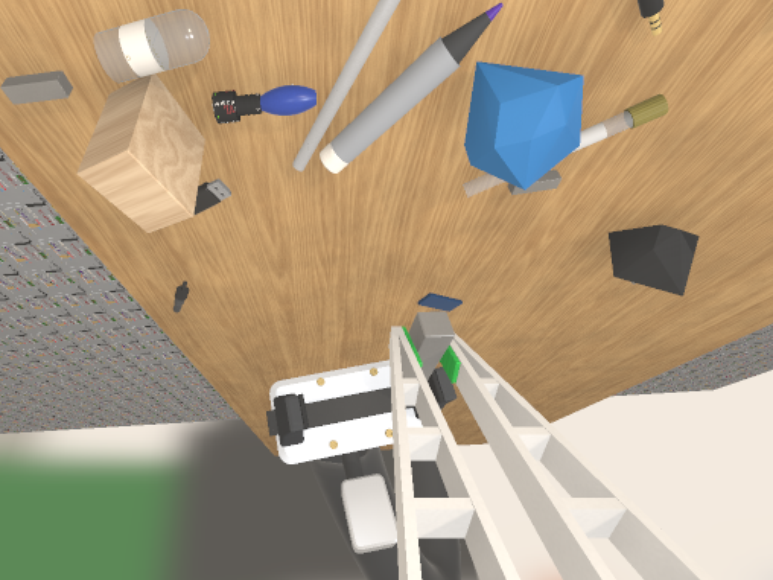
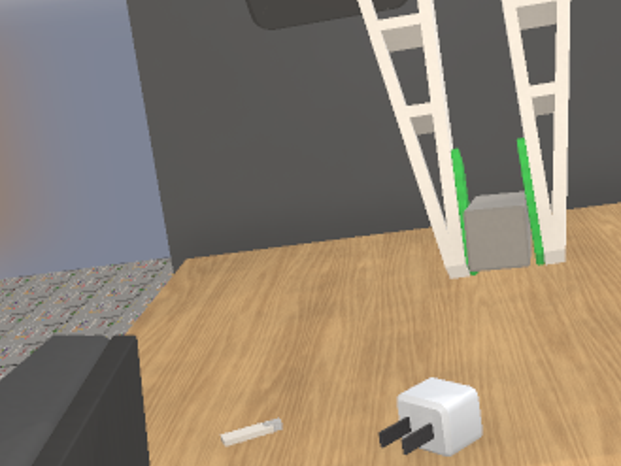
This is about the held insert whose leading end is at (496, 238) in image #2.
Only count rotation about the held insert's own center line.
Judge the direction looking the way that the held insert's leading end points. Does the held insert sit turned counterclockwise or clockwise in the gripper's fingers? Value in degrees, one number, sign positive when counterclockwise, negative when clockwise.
3
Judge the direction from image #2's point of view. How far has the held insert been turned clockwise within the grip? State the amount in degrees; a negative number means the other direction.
3
